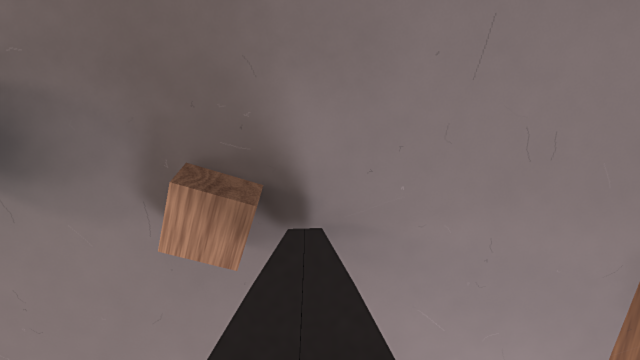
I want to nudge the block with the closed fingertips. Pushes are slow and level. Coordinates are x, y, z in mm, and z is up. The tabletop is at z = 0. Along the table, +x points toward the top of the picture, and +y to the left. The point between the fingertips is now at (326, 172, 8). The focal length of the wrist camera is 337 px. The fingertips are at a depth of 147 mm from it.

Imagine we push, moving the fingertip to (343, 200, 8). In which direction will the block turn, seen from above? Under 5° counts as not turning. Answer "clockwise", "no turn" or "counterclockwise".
counterclockwise

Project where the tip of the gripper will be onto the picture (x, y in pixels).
(235, 207)

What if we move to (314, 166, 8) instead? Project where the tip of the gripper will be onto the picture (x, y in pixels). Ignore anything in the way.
(318, 262)

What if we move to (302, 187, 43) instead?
(263, 349)
